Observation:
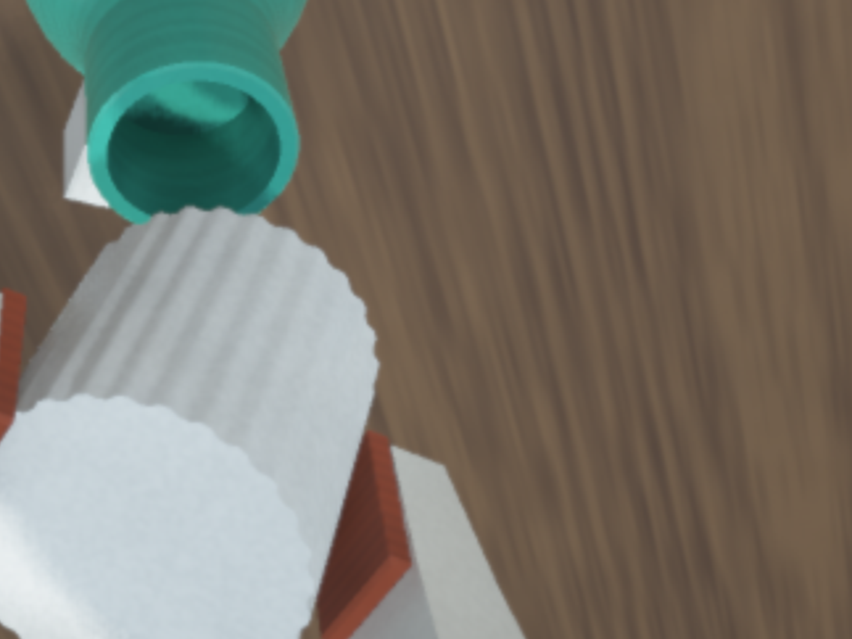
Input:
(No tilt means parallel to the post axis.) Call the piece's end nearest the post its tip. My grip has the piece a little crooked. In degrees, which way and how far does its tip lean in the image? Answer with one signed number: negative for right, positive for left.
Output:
-19°
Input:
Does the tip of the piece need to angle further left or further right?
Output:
Further left
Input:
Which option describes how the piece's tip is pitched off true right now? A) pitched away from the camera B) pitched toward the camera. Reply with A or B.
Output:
A
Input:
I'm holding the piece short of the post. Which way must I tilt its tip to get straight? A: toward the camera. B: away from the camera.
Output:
A
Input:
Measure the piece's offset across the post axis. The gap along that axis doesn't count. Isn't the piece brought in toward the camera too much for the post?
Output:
Yes
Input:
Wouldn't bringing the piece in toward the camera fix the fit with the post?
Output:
No
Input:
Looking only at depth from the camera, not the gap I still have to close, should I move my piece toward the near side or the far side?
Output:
Toward the far side.
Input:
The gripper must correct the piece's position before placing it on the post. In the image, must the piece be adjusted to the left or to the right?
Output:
To the left
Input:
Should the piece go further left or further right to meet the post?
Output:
left
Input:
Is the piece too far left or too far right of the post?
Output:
right
